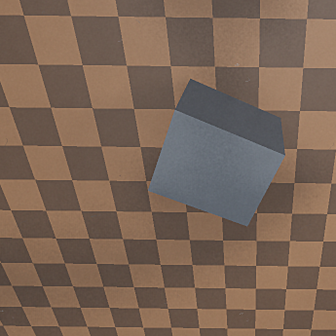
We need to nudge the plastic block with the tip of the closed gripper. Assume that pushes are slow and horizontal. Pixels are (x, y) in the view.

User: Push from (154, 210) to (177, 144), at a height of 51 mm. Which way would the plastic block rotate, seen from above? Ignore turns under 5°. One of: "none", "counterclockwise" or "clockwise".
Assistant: clockwise
